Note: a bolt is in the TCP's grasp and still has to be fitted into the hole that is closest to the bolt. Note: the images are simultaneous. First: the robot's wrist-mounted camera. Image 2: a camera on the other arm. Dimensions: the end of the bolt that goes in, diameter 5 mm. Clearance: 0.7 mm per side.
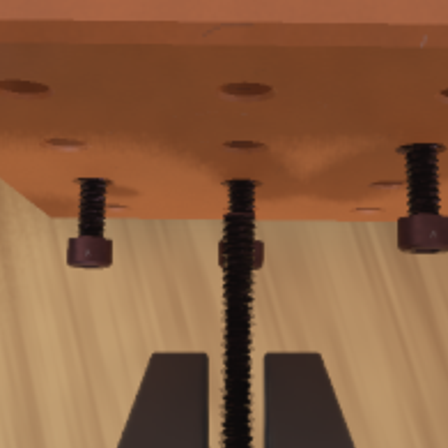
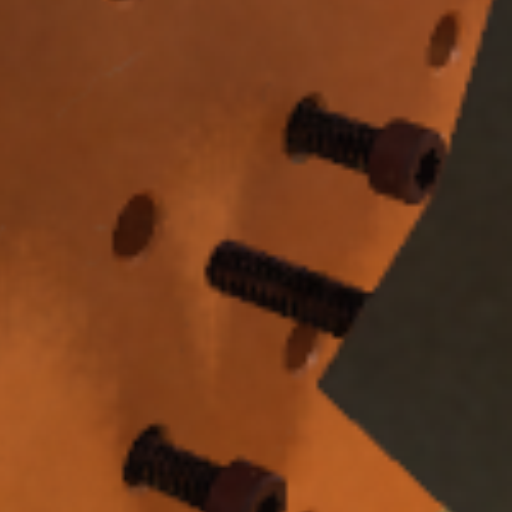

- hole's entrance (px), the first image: [243, 147]
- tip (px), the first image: [239, 214]
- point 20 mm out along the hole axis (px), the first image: [241, 286]
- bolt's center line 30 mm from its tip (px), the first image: [236, 438]
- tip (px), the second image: [220, 263]
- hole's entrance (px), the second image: [139, 228]
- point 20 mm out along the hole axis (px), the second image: [313, 296]
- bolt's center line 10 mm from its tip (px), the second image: [310, 298]
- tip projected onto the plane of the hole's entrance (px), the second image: [136, 231]
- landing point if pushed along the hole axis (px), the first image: [239, 147]
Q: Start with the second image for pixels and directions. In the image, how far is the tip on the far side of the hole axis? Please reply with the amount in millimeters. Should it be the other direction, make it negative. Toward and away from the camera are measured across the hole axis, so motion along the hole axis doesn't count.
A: -0.3
